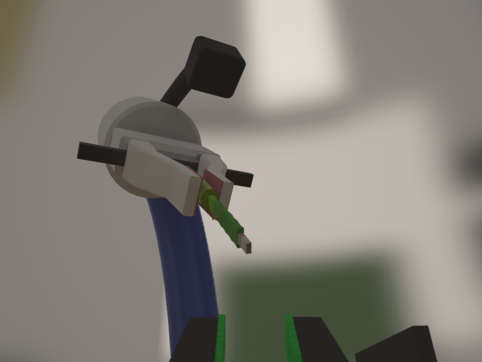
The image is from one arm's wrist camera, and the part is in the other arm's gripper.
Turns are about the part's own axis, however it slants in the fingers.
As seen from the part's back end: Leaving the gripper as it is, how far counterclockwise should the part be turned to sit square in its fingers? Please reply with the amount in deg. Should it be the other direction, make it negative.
16
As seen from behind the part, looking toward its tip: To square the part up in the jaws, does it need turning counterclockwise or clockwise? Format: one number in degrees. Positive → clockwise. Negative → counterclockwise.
-16
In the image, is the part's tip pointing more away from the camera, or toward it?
Toward
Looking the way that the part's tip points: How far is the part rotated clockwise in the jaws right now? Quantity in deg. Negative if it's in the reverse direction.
16
